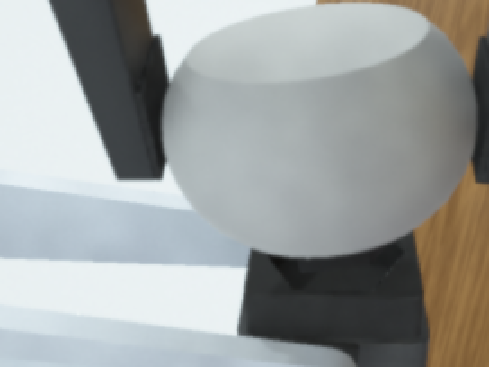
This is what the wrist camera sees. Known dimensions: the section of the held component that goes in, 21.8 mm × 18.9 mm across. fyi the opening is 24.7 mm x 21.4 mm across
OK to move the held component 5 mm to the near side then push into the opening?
Not yet. That move goes the wrong way. Swing the held component's back end 7.6° right, pivoting on its tip. Move the held component 5 mm to the far side. Then guide it straight in.
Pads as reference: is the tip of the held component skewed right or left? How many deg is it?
right, 7.6°
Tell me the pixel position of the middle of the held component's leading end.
[335, 235]
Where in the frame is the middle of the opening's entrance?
[333, 247]
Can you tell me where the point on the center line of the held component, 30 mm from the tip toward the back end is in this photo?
[310, 65]
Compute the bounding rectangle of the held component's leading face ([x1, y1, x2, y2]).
[276, 203, 395, 272]
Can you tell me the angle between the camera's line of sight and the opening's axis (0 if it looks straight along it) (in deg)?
53.1°
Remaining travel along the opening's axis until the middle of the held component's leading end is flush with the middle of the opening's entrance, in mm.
6 mm
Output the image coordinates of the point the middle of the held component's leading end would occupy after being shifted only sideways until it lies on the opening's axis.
[333, 217]
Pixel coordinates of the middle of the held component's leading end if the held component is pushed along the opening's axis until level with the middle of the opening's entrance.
[335, 266]
